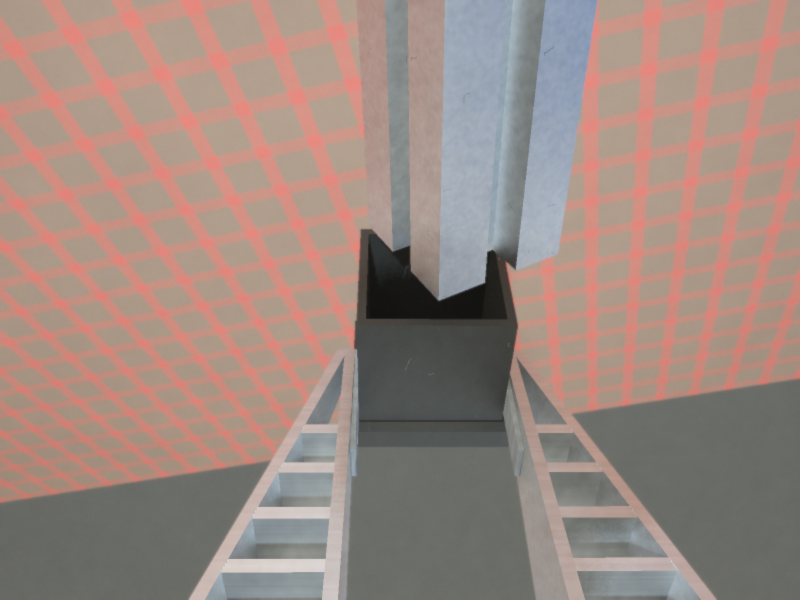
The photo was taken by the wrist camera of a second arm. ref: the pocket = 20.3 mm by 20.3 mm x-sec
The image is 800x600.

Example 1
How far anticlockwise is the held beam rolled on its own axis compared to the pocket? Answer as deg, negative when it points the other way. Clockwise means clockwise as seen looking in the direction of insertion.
29
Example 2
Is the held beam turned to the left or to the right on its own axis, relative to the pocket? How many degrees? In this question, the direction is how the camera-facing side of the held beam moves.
29 deg right
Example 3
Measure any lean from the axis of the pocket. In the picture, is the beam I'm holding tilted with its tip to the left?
No
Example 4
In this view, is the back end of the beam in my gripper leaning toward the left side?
Yes
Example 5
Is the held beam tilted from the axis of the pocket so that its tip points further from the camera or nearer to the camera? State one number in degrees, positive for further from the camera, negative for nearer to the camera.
-1
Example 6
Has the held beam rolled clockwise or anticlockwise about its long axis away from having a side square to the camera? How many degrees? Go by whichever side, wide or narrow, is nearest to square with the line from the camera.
35 deg anticlockwise
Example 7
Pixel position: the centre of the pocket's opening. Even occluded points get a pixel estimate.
(433, 273)
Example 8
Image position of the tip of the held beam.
(460, 239)
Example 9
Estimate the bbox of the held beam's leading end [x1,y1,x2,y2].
[369, 189, 557, 300]
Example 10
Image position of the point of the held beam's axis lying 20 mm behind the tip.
(466, 113)
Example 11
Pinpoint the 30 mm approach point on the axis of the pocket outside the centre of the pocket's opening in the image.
(444, 90)
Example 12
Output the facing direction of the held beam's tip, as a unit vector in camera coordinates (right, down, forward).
[0.02, 0.76, 0.65]
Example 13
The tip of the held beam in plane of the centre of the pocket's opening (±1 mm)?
No
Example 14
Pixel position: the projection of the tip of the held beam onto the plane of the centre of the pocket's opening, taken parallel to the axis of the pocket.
(457, 274)
